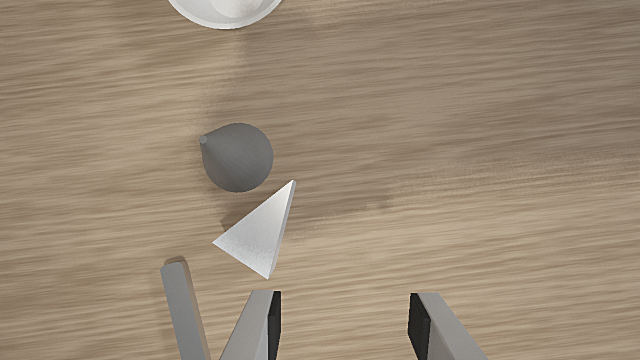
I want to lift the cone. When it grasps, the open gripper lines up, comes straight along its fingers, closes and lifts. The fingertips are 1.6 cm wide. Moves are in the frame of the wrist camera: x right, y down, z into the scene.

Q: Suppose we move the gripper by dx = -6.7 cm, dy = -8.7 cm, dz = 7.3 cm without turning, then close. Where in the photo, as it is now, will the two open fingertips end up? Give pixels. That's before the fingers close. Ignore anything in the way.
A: (178, 108) and (257, 109)

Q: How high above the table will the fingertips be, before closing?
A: 5.1 cm

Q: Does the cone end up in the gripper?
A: No.

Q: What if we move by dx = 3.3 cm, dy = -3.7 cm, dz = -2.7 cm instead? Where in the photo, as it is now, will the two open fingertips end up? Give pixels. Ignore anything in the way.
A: (391, 215) and (556, 217)

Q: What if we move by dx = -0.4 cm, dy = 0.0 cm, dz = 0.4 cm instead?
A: (271, 306) and (394, 308)
